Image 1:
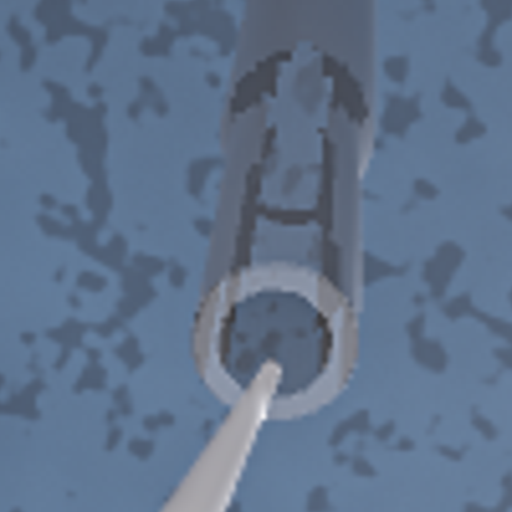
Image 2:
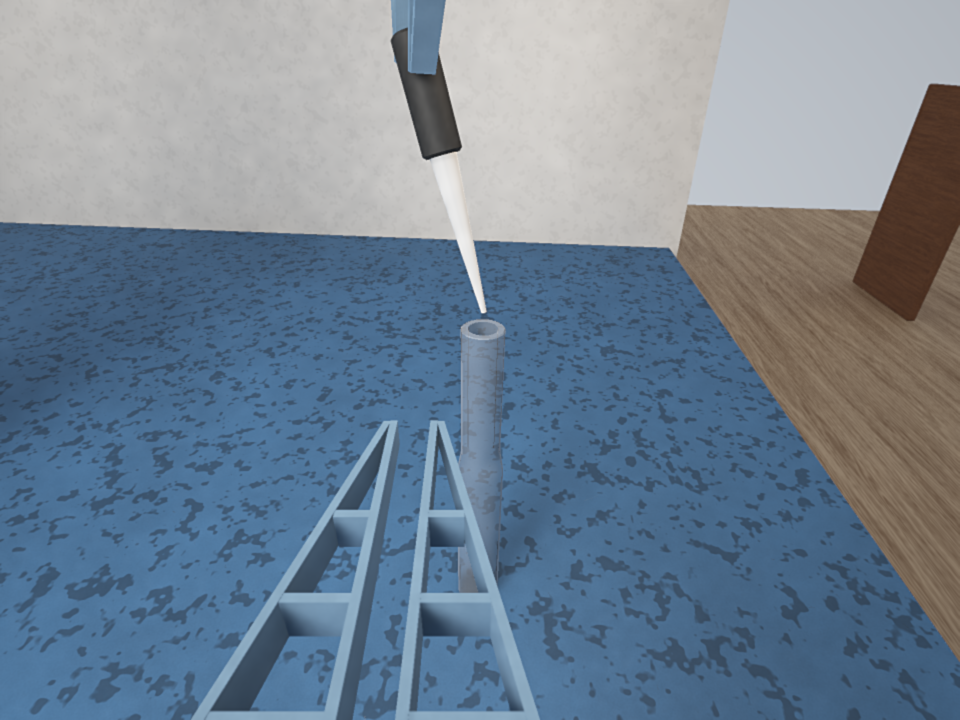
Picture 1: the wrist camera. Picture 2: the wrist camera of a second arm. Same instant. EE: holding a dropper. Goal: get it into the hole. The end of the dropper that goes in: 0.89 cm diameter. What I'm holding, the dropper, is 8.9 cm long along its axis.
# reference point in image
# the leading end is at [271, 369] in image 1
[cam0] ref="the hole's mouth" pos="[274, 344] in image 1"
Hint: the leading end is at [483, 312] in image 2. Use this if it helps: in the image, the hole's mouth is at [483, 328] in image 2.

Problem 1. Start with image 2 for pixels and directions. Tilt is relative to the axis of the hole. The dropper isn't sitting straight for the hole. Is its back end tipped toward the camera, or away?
Away
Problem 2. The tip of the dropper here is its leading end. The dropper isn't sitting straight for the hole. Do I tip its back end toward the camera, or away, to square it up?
Toward
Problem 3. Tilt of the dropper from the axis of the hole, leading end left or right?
right
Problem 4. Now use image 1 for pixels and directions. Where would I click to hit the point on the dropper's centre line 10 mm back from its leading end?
[238, 431]
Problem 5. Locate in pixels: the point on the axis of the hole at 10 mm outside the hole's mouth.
[270, 387]
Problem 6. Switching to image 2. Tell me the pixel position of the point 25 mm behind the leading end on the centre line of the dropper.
[465, 242]
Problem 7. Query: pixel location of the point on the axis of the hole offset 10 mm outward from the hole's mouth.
[483, 302]
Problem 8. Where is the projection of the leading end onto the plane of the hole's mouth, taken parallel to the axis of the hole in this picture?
[483, 328]
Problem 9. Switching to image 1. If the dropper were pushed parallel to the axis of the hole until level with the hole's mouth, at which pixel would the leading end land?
[274, 342]
